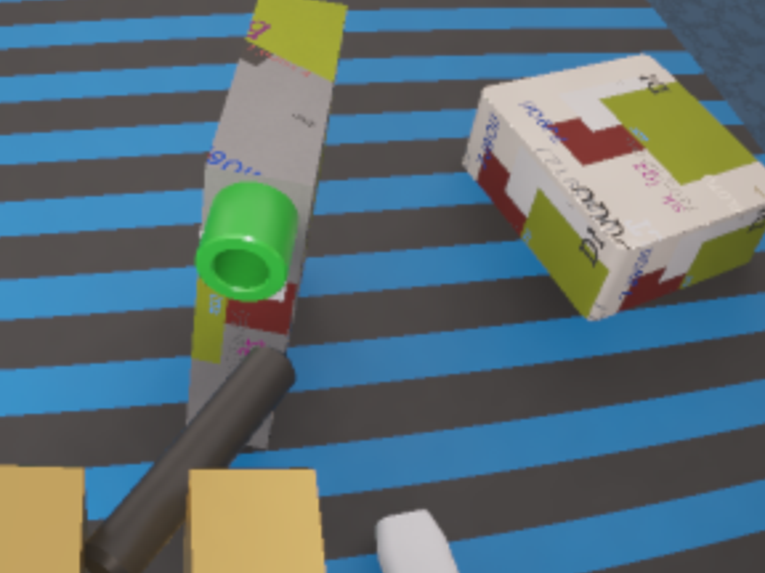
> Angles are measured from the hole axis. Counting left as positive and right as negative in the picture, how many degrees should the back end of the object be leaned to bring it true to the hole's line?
-22°
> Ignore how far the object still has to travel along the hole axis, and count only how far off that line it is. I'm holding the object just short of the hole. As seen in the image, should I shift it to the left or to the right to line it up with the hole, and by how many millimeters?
To the left, 7.7 mm
